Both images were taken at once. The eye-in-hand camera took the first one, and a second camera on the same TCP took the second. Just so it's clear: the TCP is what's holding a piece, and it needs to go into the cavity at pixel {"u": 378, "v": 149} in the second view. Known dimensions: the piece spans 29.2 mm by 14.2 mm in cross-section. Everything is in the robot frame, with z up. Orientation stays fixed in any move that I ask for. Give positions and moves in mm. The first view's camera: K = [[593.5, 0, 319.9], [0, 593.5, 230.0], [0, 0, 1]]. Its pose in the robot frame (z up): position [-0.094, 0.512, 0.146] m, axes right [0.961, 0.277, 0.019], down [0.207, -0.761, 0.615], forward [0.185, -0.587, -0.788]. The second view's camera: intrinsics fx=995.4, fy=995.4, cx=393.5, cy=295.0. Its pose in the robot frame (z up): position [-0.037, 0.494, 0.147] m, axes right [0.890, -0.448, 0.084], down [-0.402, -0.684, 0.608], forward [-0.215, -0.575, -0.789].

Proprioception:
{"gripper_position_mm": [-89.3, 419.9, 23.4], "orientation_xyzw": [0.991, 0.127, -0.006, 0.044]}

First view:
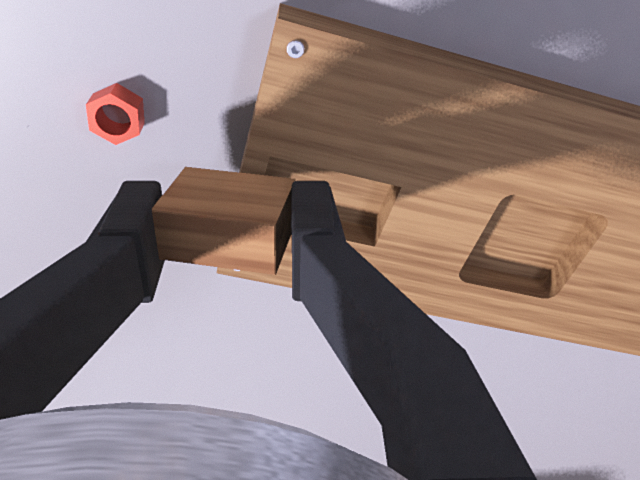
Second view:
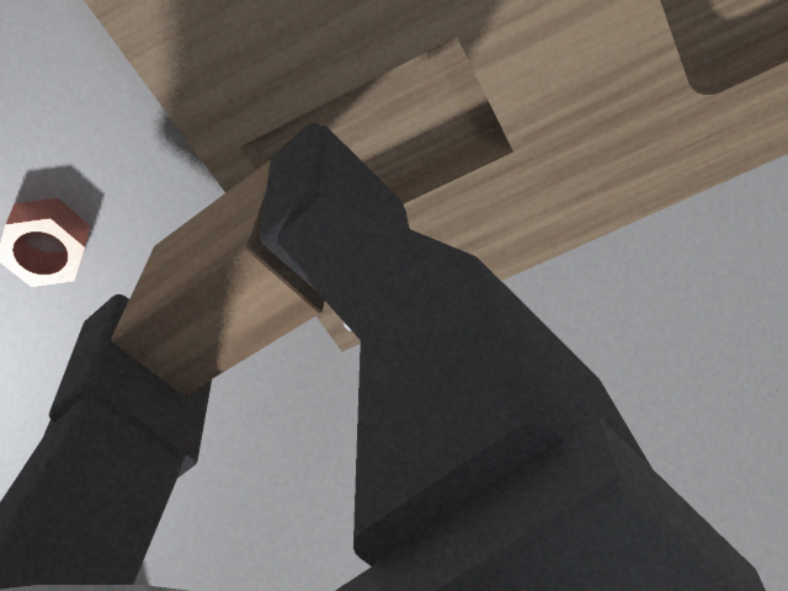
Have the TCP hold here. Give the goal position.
[-89.3, 419.9, 23.4]

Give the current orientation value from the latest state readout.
[0.991, 0.127, -0.006, 0.044]

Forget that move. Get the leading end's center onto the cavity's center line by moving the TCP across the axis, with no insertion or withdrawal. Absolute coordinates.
[-65.9, 419.8, 23.4]
